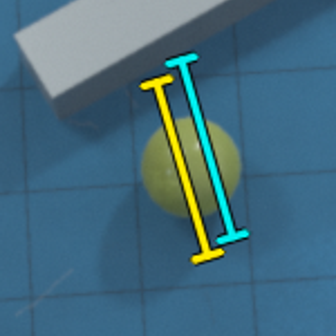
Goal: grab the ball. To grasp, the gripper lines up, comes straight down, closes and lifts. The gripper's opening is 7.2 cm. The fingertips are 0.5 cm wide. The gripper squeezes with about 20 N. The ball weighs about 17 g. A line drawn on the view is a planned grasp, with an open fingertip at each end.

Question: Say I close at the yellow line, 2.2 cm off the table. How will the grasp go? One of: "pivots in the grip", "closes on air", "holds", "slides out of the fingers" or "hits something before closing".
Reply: holds
